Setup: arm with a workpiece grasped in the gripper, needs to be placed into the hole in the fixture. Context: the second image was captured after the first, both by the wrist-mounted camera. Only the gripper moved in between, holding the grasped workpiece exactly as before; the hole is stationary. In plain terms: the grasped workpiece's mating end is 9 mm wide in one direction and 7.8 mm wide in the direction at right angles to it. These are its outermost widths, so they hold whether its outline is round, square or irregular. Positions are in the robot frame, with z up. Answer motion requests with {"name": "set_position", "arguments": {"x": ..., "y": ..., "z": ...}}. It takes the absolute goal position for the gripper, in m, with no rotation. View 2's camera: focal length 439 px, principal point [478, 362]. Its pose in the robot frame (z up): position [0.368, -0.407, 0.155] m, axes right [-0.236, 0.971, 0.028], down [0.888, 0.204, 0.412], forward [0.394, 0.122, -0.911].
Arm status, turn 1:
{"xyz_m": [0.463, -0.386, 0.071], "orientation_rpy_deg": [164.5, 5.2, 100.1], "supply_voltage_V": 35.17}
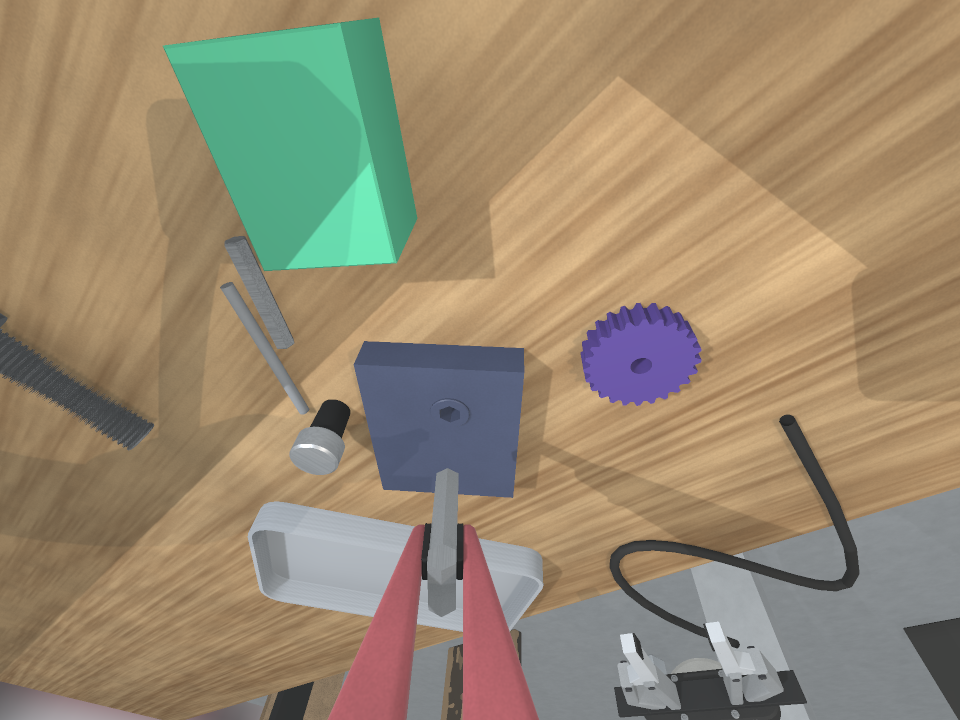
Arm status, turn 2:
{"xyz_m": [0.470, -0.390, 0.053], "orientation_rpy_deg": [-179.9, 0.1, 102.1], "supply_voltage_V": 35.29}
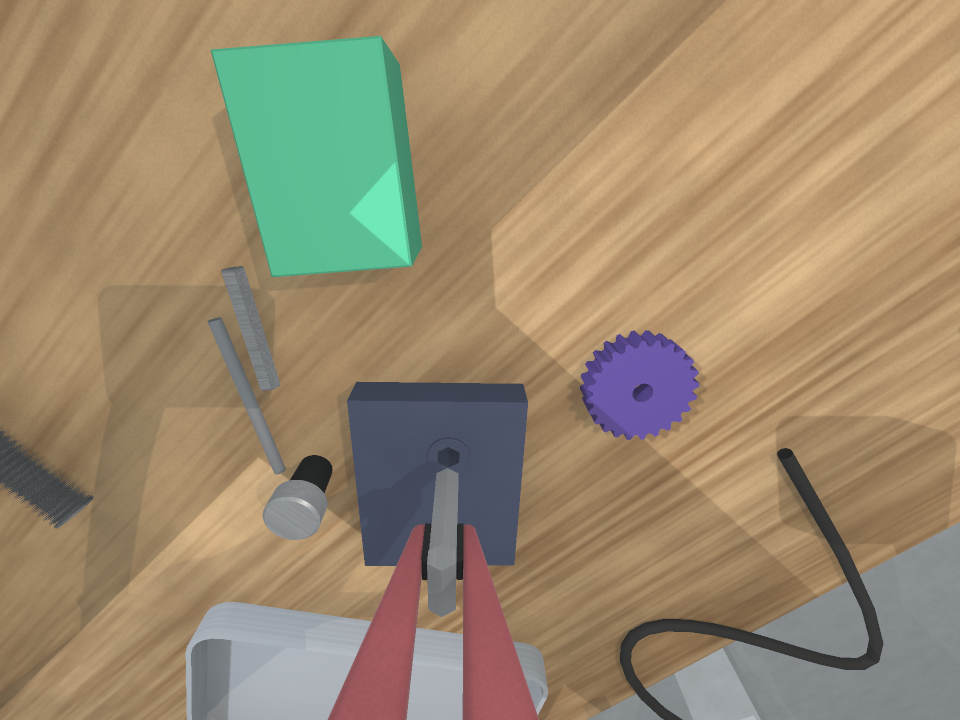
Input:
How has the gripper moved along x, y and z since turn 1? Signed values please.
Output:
[0.007, -0.004, -0.018]
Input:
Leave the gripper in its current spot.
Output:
{"name": "set_position", "arguments": {"x": 0.470, "y": -0.390, "z": 0.053}}
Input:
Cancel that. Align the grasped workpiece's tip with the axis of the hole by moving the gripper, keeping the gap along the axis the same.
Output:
{"name": "set_position", "arguments": {"x": 0.470, "y": -0.390, "z": 0.053}}
